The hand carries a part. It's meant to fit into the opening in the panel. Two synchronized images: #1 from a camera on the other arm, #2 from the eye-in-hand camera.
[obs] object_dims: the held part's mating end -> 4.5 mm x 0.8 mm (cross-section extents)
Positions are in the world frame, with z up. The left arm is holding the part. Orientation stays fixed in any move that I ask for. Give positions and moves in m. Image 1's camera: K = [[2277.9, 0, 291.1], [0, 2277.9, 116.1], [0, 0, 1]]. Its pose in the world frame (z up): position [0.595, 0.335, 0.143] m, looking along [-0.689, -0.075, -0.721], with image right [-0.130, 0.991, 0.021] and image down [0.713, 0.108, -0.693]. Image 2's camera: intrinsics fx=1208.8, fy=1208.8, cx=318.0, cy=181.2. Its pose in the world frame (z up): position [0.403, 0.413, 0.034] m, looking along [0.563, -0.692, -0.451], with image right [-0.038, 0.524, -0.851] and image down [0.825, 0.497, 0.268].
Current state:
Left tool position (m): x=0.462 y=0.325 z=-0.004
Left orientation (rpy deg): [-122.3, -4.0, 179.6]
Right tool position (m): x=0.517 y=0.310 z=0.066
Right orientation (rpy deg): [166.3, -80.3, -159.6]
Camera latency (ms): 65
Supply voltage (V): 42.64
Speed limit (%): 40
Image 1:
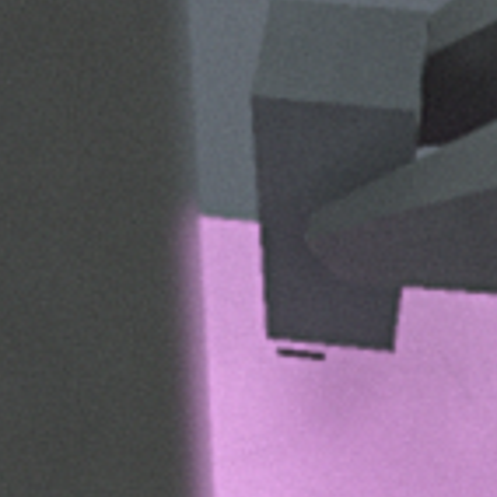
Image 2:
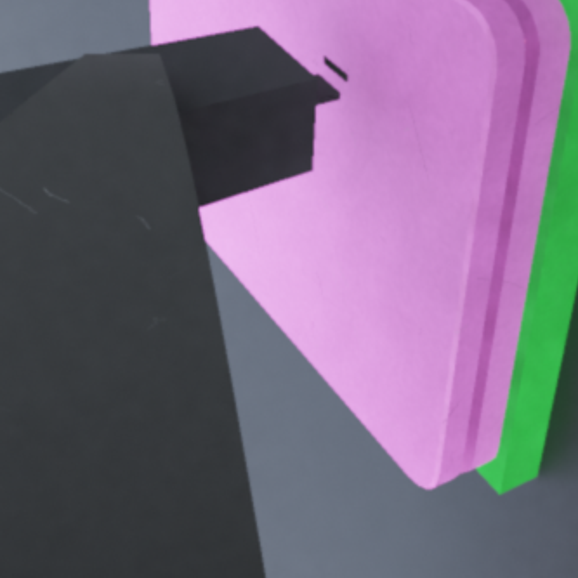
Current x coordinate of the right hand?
0.517 m
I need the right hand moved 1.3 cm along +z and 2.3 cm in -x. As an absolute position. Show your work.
Now at x=0.517 y=0.310 z=0.066
Move by x=-0.023 y=0.000 z=0.013
x: 0.517 - 0.023 = 0.494
y: 0.310 + 0.000 = 0.310
z: 0.066 + 0.013 = 0.079
So: x=0.494 y=0.310 z=0.079
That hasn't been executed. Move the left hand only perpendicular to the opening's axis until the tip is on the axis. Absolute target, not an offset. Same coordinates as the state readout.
x=0.462 y=0.322 z=-0.004
